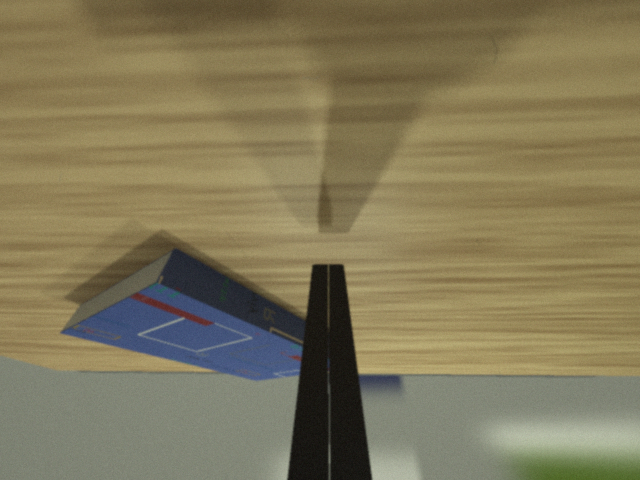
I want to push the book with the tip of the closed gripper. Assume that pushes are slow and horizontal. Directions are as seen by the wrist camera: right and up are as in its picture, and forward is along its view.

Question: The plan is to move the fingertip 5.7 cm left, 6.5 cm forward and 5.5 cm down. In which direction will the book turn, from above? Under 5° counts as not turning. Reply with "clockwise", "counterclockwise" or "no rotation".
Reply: no rotation

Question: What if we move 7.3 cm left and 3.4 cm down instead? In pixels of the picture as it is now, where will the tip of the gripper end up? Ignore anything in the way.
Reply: [162, 347]

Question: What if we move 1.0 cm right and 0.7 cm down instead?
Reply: [350, 285]
